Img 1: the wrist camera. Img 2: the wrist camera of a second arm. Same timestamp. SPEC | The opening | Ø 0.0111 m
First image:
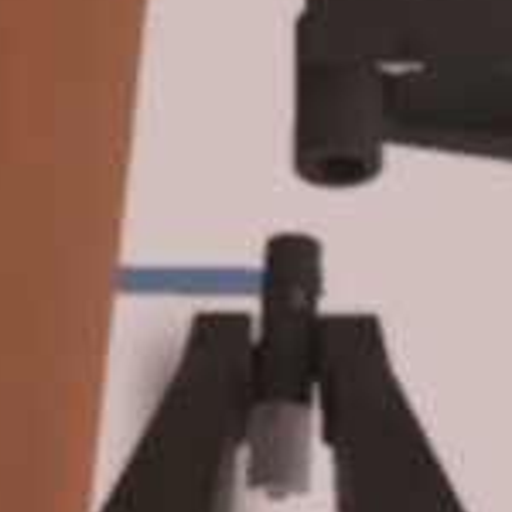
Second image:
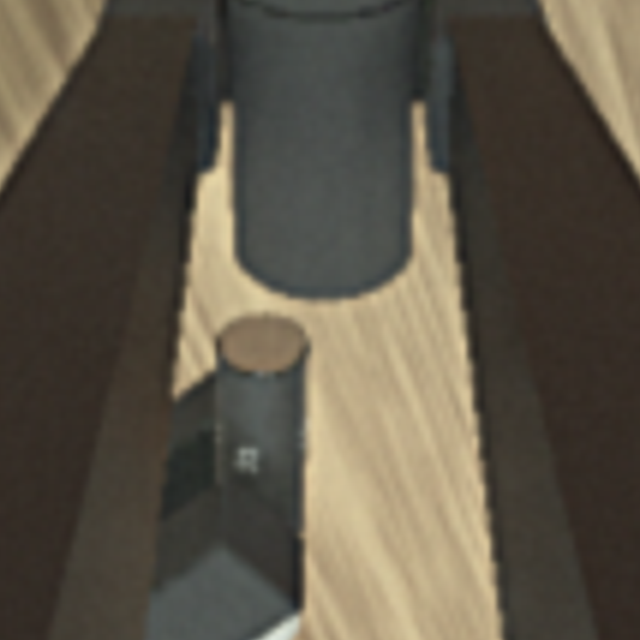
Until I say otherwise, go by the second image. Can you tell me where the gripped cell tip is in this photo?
(262, 341)
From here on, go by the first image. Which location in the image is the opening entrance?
(338, 169)
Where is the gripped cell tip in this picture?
(293, 242)
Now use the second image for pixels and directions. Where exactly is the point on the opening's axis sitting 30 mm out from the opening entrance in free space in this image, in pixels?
(322, 481)
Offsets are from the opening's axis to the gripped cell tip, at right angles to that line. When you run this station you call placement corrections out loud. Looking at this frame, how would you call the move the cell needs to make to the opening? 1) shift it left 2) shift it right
2
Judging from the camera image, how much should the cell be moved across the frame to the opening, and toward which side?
6.4 mm toward the right
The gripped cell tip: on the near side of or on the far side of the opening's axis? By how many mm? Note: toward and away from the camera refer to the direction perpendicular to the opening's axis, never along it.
Far side, 9.0 mm
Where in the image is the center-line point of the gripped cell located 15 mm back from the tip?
(261, 443)
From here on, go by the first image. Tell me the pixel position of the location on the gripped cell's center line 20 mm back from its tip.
(286, 348)
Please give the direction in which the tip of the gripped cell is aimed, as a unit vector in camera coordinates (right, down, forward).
[0.07, -0.92, 0.38]
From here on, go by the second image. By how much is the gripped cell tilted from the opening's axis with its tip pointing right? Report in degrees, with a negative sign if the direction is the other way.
+2
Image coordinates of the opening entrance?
(322, 248)
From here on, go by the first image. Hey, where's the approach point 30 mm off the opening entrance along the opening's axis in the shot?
(341, 314)
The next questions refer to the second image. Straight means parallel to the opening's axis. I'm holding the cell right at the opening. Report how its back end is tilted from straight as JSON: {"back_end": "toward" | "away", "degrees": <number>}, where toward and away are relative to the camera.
{"back_end": "away", "degrees": 3}
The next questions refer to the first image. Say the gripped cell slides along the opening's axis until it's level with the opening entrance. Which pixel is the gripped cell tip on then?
(293, 152)
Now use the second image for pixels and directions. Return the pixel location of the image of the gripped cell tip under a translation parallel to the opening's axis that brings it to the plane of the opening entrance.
(259, 199)
